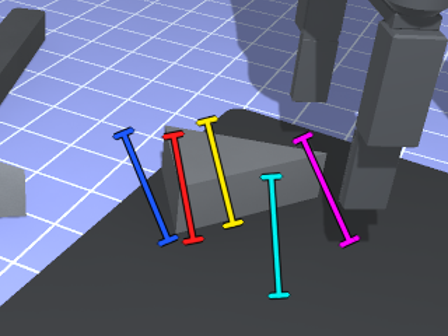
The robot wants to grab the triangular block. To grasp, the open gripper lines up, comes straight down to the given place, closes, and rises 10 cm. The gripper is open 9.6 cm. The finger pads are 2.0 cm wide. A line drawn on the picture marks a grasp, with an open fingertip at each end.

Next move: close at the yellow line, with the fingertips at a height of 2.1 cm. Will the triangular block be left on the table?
No.
